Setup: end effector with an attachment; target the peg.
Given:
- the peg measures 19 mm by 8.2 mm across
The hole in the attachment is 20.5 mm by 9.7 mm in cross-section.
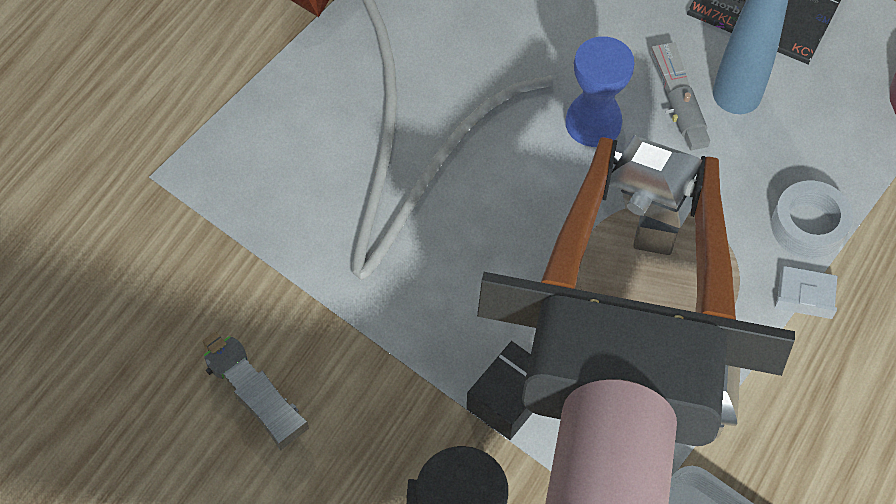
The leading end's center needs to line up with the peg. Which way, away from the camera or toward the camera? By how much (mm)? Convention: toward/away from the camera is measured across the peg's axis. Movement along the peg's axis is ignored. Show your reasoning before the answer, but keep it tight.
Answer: Leading end at (660, 202), peg at (659, 222)
Gap along the axis ≈ 15.5 mm
Pushed straight on, it lands at (656, 219)
Its miss has a component of 2.6 px away from the camera
Scale that way ≈ 1.79 px/mm
Offset = 2.6 / 1.79 = 1.5 mm
So: 1.5 mm toward
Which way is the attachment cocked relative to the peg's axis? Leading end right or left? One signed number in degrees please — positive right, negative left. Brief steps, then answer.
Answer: Leading end at (660, 202)
30 mm back along its center line: (653, 167)
If it were straight, that would be at (670, 168)
The difference has a component of 16.4 px left
At about 2.24 px/mm, that's 16.4 / 2.24 = 7.3 mm
Its tail end leans asin(7.3 / 30) = 14° that way, so its leading end points right
So: 14
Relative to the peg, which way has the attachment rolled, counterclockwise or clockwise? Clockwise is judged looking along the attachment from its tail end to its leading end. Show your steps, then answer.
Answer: Across its leading end, its midline runs from (633, 192) to (689, 213)
Matched to the peg, that would run from (629, 201) to (692, 204)
So it's rolled about 19° clockwise
So: Clockwise
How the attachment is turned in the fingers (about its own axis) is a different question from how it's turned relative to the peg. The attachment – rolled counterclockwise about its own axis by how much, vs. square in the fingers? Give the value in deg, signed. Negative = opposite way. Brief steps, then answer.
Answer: Across its leading end, its midline runs from (633, 192) to (689, 213)
Square in the fingers, that would run from (629, 201) to (692, 204)
So it's rolled about 19° clockwise
So: -19
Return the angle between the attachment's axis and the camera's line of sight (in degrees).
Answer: 33
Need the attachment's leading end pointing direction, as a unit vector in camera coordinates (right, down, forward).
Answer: [0.23, 0.51, 0.83]
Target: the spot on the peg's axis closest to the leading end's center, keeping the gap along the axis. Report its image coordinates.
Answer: (664, 206)
